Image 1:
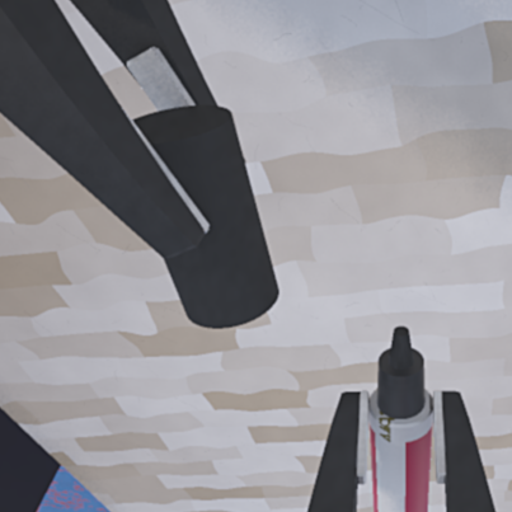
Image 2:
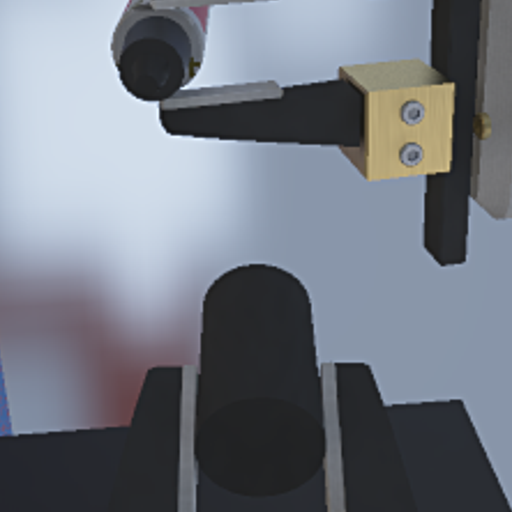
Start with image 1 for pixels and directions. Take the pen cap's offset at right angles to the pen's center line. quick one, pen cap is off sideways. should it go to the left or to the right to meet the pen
to the right

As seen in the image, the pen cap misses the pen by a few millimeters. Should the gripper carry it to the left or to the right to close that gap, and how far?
To the right, 32.0 mm

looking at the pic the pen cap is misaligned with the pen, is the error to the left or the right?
to the left

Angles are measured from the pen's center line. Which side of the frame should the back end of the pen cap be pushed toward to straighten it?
Right

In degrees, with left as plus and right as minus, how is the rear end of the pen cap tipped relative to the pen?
+5°

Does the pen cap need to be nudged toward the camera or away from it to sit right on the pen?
Away from it

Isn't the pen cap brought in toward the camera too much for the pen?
Yes
